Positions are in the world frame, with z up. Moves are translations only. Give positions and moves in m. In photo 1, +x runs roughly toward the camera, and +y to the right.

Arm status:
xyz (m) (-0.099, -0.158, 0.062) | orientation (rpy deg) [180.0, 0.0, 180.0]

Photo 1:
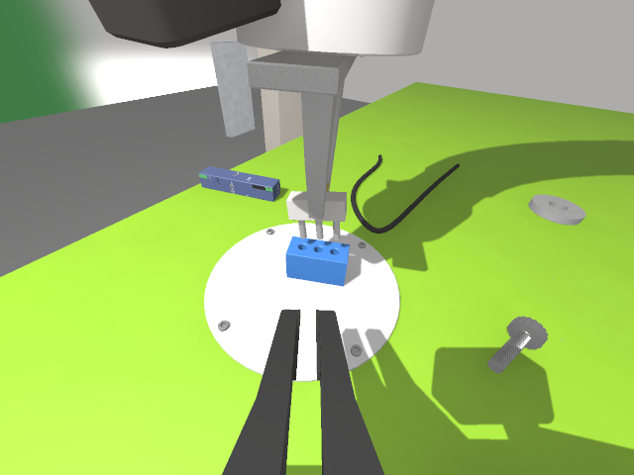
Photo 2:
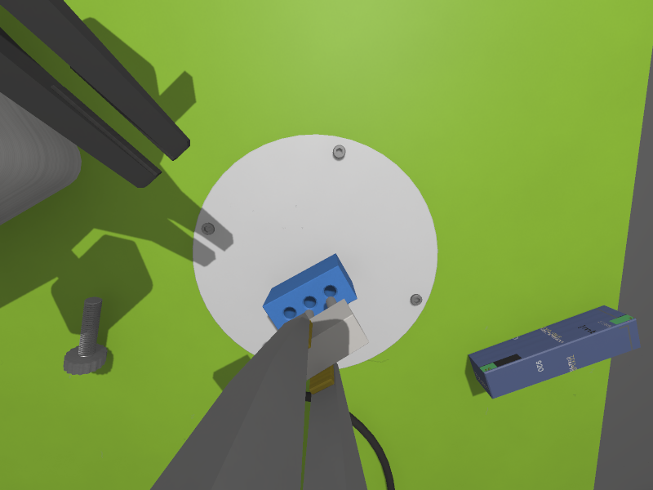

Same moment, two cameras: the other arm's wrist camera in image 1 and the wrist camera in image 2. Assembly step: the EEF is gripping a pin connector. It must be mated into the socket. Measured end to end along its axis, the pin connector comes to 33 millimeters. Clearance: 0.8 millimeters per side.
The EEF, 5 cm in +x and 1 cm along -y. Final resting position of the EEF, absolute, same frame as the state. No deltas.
(-0.049, -0.168, 0.062)
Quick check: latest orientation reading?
[180.0, 0.0, 180.0]
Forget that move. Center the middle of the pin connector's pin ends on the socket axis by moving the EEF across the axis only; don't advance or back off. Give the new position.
(-0.098, -0.158, 0.062)
